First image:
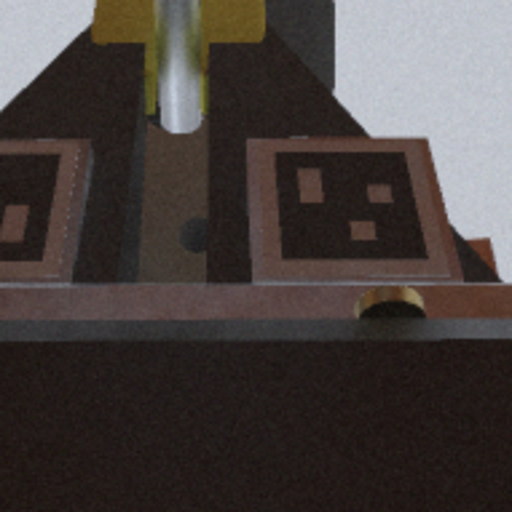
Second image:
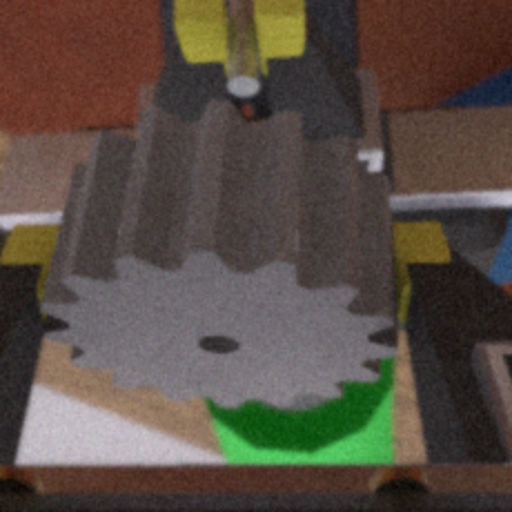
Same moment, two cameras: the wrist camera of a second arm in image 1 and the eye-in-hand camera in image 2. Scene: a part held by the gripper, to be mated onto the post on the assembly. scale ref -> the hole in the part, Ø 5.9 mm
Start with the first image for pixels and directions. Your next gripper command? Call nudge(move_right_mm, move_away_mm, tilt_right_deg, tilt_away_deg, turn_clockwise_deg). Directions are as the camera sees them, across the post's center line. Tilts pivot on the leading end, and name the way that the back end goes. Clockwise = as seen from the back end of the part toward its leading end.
nudge(-1.7, 0.0, -3, -6, 0)
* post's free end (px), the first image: [181, 119]
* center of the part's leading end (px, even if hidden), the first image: [197, 234]
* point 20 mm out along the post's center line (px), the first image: [185, 220]
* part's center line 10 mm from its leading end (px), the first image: [202, 270]
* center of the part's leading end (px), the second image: [231, 209]
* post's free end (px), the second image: [243, 86]
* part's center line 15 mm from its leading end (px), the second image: [223, 295]
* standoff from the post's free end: 23.2 mm
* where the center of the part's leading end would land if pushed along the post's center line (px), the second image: [232, 87]
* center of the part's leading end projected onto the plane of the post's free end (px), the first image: [194, 119]

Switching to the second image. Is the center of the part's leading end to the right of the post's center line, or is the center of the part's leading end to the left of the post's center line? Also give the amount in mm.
1.7 mm left

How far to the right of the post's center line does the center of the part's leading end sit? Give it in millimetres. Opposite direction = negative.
-1.7
